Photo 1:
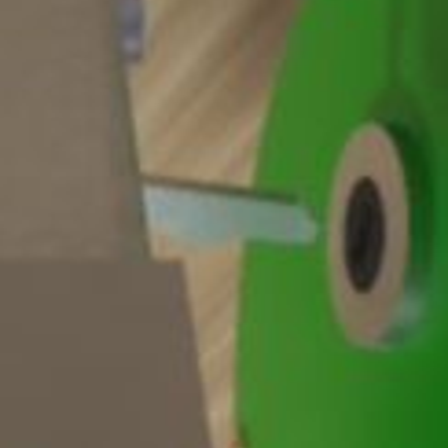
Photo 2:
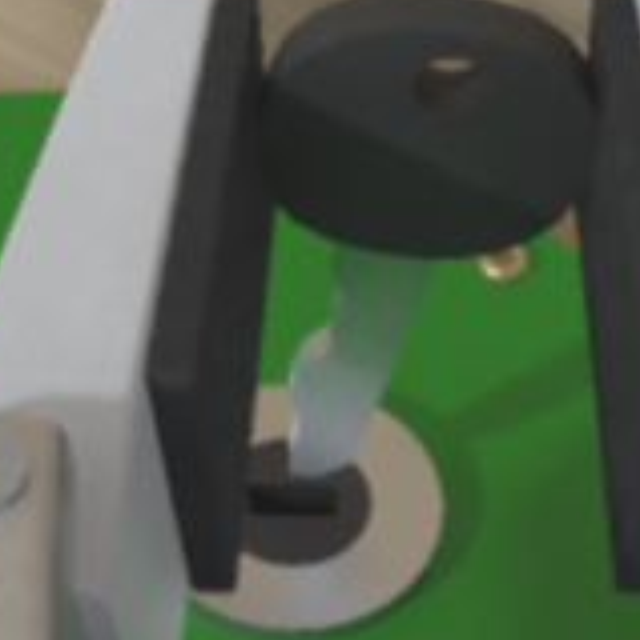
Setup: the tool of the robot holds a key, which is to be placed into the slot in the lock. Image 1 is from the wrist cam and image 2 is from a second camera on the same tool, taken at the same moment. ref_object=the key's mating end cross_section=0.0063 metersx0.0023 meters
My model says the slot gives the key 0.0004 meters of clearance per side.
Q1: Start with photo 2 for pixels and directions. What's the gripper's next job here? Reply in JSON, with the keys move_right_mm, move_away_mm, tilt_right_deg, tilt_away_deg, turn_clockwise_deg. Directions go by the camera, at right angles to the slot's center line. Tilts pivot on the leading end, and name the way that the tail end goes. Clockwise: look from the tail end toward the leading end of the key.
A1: {"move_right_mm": -0.8, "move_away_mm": 0.2, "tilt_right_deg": -10, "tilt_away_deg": 6, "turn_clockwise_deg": -2}
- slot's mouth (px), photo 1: [363, 235]
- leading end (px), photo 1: [312, 227]
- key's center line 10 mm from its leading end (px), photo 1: [221, 216]
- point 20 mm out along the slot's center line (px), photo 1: [172, 228]
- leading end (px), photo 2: [303, 462]
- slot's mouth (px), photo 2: [292, 500]
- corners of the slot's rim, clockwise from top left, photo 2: [248, 483], [338, 486], [338, 517], [246, 514]
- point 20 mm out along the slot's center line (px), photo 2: [294, 340]
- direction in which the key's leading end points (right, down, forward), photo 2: [-0.24, 0.73, 0.64]
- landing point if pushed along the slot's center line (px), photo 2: [302, 502]
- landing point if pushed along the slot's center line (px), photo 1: [365, 229]
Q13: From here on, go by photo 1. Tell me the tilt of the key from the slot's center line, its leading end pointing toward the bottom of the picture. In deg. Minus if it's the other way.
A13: 5
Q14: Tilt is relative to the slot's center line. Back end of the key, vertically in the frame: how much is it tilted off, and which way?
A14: 5°, up
